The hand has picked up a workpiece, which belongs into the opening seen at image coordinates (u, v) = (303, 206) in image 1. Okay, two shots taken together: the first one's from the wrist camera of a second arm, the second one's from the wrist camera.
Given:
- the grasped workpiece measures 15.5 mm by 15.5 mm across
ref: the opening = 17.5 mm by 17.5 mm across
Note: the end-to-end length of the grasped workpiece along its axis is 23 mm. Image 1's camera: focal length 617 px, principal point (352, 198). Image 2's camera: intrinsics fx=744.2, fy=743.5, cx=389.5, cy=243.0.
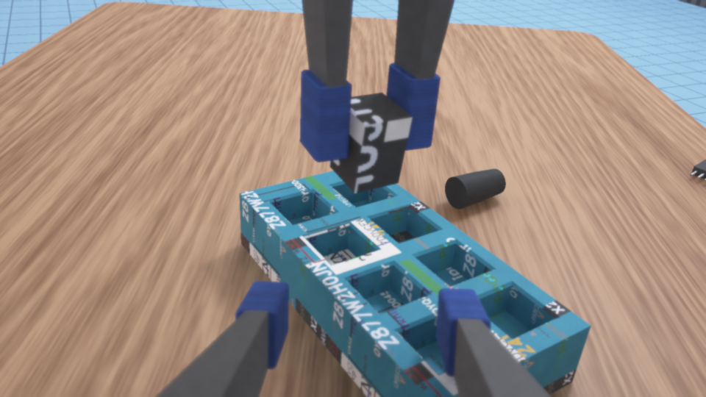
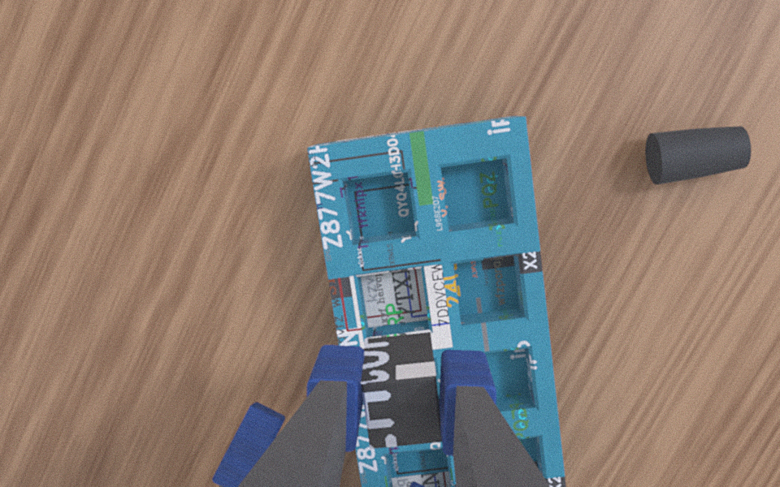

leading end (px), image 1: (363, 175)
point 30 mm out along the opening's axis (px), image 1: (304, 130)
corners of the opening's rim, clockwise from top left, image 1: (270, 200), (312, 190), (336, 211), (292, 223)
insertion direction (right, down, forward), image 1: [-0.06, 0.86, 0.50]
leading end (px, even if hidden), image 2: (401, 364)
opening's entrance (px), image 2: (379, 209)
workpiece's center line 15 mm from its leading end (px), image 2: (401, 394)
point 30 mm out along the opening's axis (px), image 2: (373, 227)
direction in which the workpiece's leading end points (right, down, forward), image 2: [0.00, -0.29, 0.96]
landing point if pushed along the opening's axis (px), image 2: (402, 329)
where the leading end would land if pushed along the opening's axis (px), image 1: (357, 252)
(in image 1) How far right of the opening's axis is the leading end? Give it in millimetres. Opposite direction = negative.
19.3
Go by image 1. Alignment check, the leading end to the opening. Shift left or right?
left
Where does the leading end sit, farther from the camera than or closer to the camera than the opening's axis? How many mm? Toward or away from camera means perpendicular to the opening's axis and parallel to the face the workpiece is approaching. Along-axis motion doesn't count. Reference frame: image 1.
27.8 mm closer
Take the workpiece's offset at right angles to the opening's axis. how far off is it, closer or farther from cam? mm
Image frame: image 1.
closer, 27.8 mm
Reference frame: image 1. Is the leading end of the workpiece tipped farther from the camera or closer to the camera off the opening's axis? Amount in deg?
5° farther
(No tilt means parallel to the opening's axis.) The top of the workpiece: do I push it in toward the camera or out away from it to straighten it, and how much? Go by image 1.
Out away from the camera, 5 degrees
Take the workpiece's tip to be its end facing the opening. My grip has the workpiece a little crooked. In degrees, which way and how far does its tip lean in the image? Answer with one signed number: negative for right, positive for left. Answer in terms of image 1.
4°
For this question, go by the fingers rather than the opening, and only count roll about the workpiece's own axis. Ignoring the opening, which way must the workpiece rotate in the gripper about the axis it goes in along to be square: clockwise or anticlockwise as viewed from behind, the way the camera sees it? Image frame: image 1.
clockwise
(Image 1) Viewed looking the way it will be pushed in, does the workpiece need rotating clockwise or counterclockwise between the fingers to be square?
clockwise
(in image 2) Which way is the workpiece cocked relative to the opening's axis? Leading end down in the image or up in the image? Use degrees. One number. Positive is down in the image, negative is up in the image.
-6
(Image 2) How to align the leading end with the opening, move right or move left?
left
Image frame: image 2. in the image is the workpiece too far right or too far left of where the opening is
too far right
